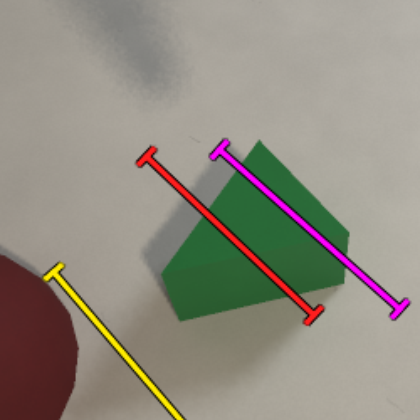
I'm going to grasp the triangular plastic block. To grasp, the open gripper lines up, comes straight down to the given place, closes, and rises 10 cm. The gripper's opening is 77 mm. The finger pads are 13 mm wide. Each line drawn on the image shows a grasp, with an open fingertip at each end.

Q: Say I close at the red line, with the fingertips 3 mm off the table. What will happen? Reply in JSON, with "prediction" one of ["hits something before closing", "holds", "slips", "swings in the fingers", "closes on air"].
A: {"prediction": "holds"}
